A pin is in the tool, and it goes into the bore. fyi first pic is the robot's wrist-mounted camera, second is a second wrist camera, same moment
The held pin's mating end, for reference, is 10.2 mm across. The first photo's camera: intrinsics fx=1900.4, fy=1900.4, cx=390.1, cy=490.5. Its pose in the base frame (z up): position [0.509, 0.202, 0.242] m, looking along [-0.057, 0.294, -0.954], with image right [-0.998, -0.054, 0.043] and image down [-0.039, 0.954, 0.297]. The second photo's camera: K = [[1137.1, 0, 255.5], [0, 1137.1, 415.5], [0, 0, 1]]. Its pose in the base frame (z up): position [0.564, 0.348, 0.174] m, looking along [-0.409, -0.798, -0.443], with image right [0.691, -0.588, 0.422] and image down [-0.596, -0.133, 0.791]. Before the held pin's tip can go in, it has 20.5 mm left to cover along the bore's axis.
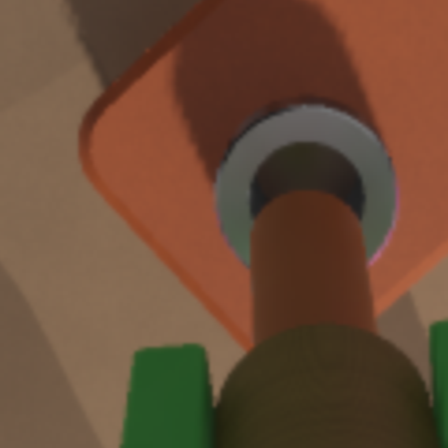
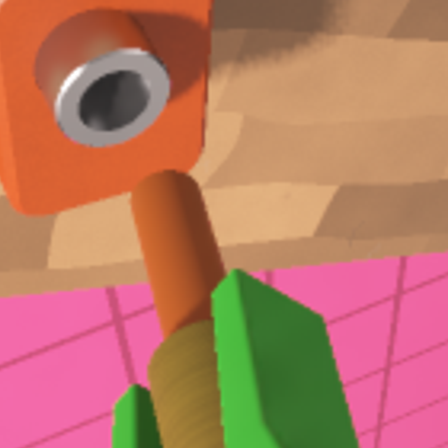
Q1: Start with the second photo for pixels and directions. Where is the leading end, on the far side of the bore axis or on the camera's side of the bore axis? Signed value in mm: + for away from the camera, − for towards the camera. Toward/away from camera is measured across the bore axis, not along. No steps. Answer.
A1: -0.6
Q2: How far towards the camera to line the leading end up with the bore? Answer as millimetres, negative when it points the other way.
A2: -0.6
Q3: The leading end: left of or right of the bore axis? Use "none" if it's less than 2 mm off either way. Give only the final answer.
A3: none
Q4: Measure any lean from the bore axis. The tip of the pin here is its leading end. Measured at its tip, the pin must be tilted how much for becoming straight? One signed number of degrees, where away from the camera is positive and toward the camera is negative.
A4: -12°
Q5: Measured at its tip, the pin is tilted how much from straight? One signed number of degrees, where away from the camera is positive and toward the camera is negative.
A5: +12°
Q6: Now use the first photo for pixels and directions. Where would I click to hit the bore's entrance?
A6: (307, 199)
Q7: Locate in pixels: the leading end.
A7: (306, 240)
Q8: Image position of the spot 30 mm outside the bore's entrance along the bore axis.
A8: (307, 253)
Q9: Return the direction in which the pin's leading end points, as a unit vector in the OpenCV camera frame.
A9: [-0.08, -0.53, 0.85]
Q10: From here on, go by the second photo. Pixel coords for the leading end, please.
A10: (165, 196)
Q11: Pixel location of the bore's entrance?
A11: (114, 101)
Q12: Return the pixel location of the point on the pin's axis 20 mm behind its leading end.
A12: (192, 295)
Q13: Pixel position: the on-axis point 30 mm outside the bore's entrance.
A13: (194, 246)
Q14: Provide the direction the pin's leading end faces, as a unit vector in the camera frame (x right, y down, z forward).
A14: [-0.23, -0.76, 0.61]
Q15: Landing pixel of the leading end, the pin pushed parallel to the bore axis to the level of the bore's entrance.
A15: (112, 100)
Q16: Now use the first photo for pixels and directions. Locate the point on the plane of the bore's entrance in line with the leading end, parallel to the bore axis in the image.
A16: (306, 205)
